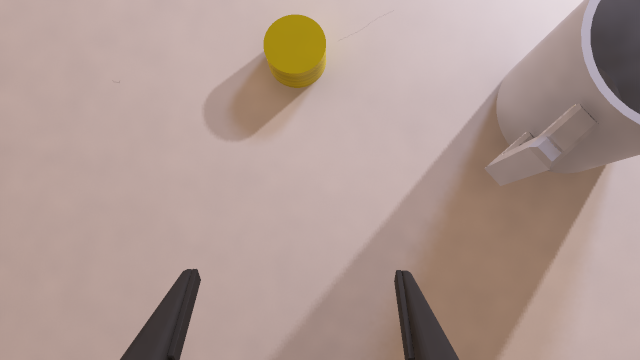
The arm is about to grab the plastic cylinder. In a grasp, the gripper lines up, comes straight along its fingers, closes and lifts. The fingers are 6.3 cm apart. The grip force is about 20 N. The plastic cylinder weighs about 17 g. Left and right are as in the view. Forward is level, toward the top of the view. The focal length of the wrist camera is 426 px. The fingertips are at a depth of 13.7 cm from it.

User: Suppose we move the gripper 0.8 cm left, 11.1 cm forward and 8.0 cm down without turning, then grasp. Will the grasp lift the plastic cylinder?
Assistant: Yes
